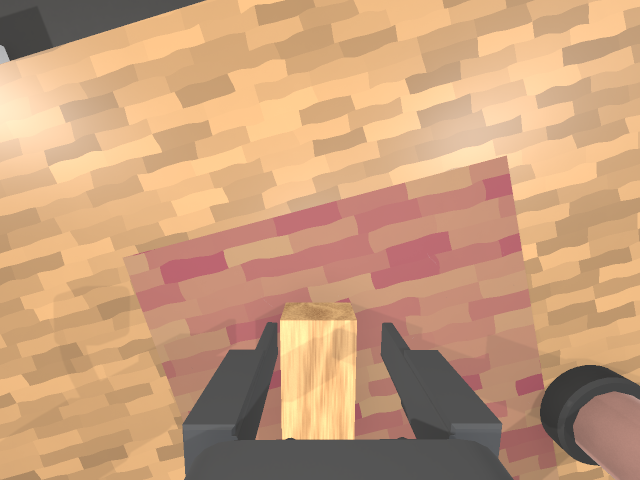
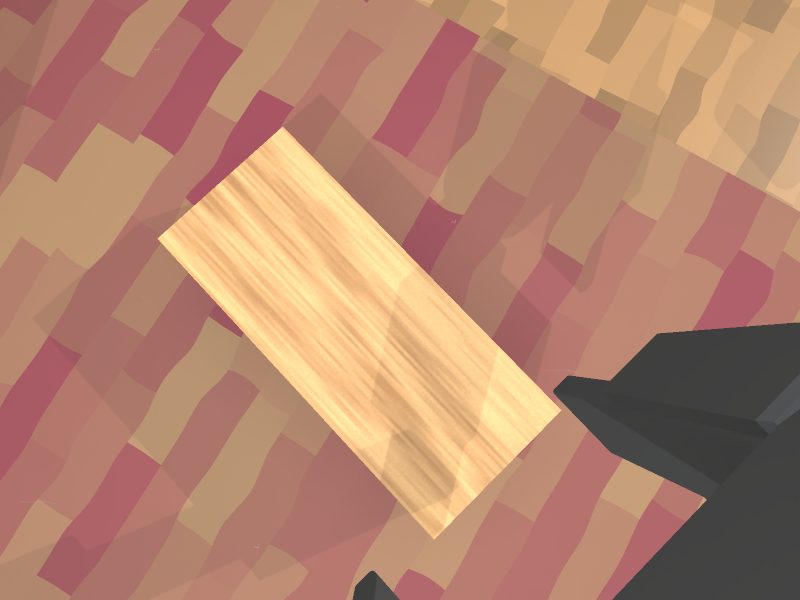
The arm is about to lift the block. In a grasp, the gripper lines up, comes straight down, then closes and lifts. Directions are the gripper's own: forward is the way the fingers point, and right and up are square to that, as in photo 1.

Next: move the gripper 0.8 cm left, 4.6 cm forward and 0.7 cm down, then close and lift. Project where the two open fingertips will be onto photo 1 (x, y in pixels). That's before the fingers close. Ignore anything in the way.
[277, 318] and [357, 318]

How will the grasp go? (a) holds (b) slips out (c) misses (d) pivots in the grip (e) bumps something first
a
